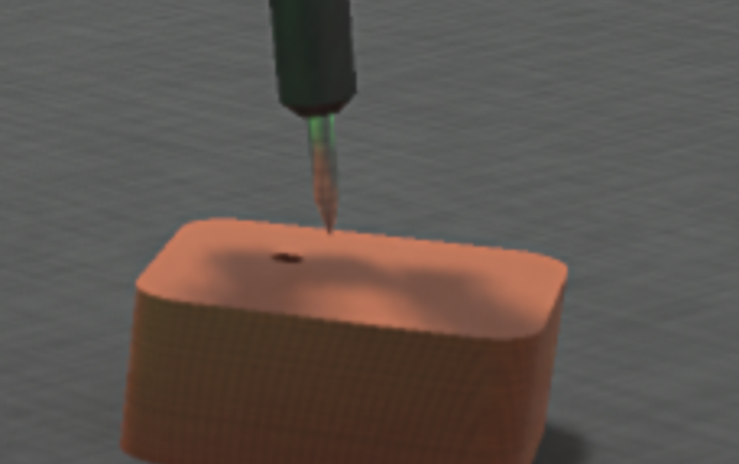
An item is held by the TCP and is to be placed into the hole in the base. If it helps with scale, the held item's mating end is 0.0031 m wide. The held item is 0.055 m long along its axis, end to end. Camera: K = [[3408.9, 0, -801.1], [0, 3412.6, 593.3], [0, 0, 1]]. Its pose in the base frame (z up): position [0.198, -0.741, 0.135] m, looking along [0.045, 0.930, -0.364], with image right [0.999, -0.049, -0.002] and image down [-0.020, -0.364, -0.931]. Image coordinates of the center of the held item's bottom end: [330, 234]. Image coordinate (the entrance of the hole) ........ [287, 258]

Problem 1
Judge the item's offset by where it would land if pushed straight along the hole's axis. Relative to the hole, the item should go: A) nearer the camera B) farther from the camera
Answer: A

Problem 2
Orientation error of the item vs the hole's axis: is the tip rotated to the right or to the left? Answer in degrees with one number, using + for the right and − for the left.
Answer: 11

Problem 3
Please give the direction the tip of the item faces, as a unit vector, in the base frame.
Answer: [0.18, -0.07, -0.98]

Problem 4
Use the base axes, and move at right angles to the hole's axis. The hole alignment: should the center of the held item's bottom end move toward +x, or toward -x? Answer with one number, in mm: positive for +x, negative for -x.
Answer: -5

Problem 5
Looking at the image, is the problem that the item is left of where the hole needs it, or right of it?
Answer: It's right of it.

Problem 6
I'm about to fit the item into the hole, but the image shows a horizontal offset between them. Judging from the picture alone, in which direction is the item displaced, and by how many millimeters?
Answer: Right, 5 mm.

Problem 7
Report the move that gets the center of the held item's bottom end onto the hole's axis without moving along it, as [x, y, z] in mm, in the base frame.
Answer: [-5.4, -1.0, 0.0]

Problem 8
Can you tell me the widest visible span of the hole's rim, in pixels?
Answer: 34 px

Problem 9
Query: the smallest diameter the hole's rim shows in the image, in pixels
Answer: 9 px

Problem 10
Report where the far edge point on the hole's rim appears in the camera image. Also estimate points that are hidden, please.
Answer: [287, 253]

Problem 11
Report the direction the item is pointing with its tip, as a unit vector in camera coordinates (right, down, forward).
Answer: [0.19, 0.93, 0.30]

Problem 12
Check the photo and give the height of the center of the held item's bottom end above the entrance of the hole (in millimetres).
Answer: 3 mm

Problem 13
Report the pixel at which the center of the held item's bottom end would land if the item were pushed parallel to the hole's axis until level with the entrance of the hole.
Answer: [327, 255]

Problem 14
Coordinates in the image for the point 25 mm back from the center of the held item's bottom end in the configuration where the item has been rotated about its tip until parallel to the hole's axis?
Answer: [355, 31]
